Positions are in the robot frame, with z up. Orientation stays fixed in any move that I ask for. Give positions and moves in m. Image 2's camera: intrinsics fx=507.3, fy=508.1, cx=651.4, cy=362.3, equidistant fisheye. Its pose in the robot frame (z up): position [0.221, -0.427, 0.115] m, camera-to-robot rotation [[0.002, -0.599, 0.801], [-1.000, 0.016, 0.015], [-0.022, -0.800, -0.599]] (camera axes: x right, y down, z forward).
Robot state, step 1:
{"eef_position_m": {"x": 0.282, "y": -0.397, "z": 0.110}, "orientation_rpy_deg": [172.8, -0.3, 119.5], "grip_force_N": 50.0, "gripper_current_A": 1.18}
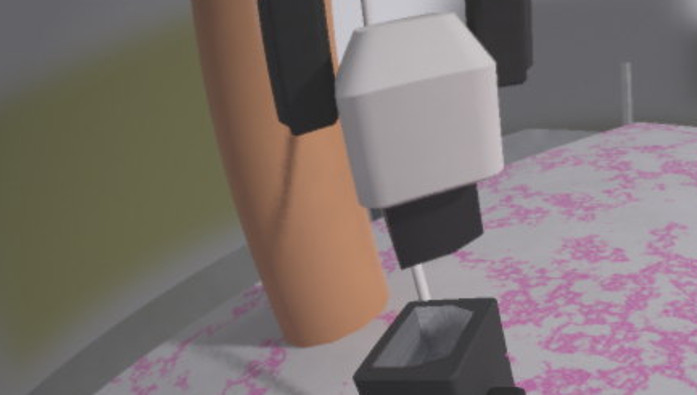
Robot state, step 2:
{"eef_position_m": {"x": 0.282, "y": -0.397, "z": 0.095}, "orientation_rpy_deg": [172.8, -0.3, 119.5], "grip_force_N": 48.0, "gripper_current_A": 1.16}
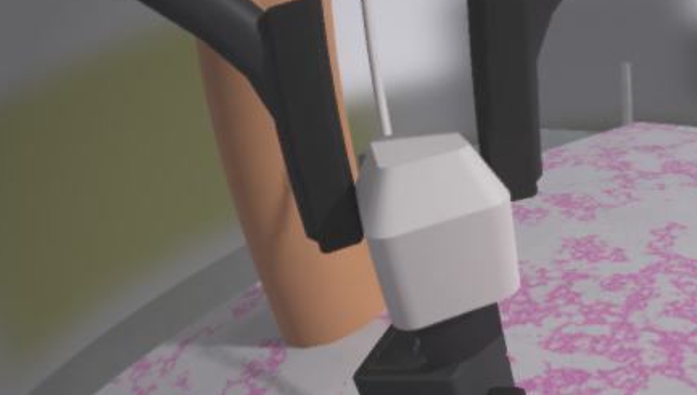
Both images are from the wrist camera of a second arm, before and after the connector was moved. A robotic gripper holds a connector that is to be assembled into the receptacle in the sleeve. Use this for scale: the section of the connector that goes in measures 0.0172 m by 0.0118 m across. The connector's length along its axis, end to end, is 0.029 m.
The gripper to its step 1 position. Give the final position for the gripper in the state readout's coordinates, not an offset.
{"x": 0.282, "y": -0.397, "z": 0.110}
